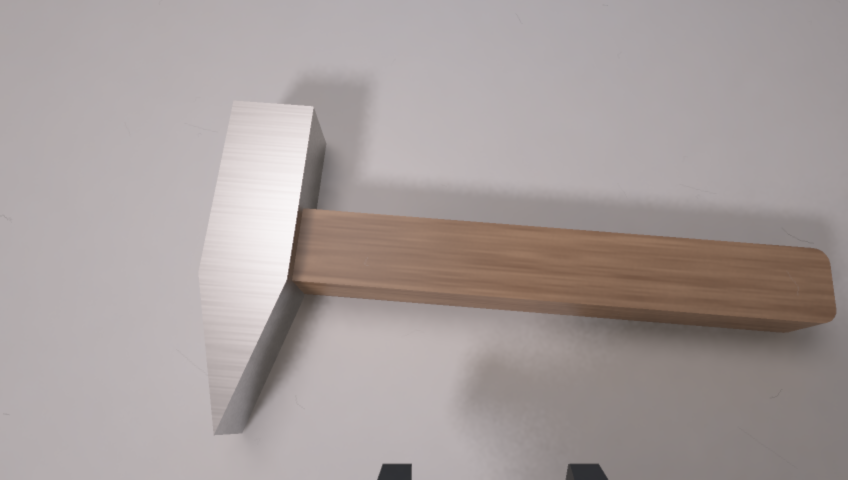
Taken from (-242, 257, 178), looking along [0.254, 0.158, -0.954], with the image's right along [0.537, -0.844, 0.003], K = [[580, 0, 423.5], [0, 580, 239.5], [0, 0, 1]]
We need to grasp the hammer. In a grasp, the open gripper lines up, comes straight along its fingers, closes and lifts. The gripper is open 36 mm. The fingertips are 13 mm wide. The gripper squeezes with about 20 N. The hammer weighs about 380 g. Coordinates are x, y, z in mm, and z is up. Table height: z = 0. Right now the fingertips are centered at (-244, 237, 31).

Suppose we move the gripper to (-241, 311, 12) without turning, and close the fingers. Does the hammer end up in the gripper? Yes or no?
Yes

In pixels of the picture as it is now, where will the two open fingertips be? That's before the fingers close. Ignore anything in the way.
(204, 315) and (329, 315)
